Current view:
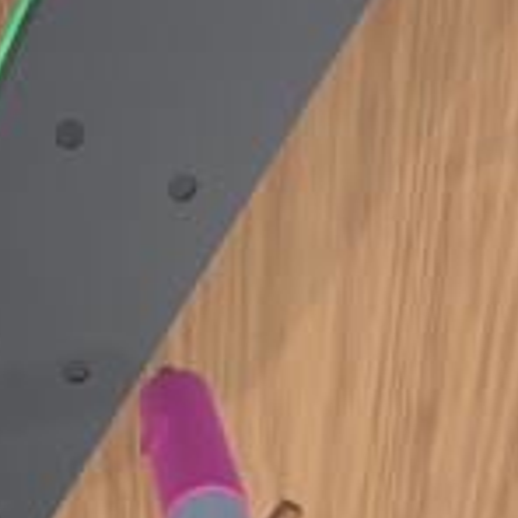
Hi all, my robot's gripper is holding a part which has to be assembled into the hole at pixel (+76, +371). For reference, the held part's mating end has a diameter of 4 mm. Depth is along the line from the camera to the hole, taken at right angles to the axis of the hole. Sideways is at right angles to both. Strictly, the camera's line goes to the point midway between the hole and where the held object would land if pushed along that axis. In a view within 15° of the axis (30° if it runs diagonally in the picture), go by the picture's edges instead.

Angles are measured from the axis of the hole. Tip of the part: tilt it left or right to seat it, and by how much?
Left by 2°
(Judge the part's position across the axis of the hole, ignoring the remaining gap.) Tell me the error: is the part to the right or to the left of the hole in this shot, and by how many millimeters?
To the right, 14.5 millimeters
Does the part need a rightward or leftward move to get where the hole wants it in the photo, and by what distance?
Leftward, 14.5 mm
